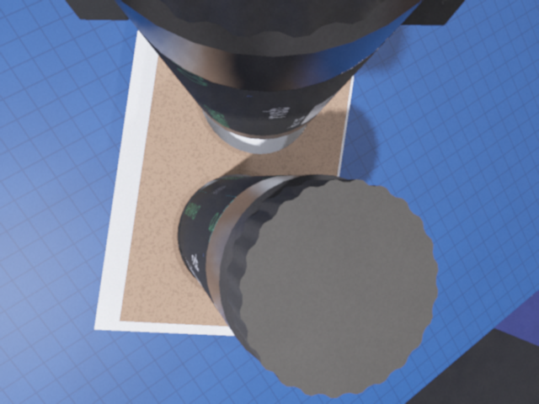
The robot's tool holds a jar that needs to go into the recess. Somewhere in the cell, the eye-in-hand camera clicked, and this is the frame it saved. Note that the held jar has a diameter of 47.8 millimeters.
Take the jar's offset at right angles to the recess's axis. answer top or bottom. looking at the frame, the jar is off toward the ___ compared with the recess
top

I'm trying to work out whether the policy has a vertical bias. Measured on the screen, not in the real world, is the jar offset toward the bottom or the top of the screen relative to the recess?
Top

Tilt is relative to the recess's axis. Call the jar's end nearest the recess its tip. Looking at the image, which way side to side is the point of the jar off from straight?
Right

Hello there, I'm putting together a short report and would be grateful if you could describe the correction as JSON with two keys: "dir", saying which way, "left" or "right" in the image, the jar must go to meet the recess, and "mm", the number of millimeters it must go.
{"dir": "right", "mm": 10}

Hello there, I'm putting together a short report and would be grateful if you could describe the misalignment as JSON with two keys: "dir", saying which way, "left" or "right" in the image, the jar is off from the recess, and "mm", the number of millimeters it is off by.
{"dir": "left", "mm": 10}

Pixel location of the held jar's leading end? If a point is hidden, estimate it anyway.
[261, 66]

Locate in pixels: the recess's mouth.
[259, 93]

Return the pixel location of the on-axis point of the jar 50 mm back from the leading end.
[263, 4]

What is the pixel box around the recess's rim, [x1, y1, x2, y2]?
[199, 31, 315, 153]

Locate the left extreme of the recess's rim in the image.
[199, 89]

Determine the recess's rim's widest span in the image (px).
124 px

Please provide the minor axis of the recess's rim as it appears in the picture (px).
114 px

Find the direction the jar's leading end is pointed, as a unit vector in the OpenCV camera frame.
[-0.03, -0.05, 1.00]

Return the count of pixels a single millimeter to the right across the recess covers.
2.3

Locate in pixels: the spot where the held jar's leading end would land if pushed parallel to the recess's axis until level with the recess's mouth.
[236, 89]
